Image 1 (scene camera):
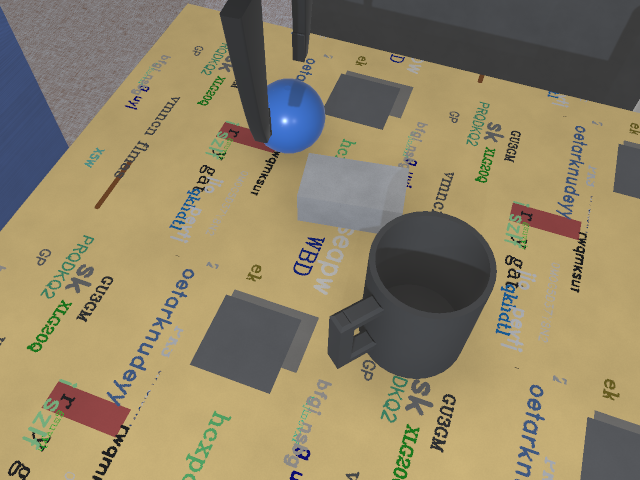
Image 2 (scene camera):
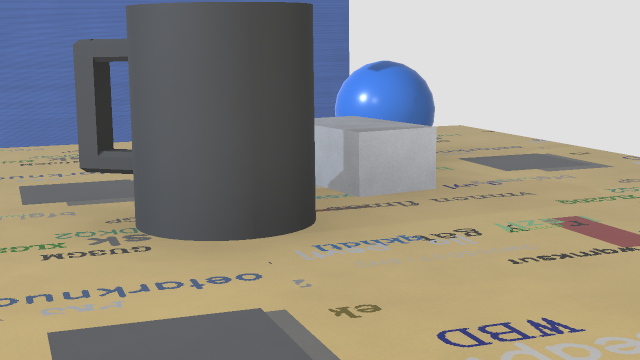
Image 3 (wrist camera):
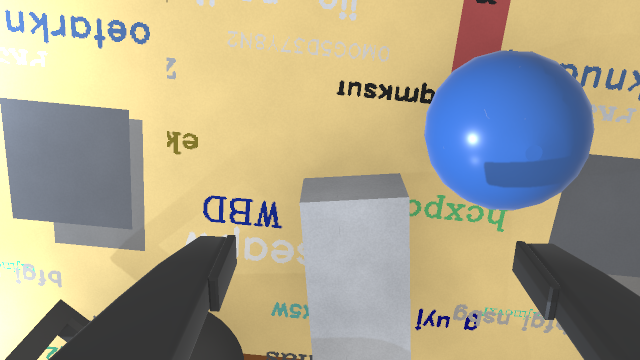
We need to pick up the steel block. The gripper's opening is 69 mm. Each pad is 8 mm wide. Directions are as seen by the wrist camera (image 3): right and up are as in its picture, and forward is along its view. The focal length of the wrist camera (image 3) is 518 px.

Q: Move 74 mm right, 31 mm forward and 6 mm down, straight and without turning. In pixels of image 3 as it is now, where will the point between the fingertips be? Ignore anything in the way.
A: (602, 257)

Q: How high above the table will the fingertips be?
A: 71 mm

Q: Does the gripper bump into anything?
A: No.

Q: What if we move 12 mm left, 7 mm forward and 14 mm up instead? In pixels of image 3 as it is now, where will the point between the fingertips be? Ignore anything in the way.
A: (324, 193)

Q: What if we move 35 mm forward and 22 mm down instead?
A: (362, 305)

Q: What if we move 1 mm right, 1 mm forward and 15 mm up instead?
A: (379, 192)

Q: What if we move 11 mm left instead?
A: (331, 252)

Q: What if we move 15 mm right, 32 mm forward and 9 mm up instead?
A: (413, 209)

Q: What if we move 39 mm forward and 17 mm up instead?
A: (361, 182)

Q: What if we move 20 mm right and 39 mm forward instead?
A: (424, 235)
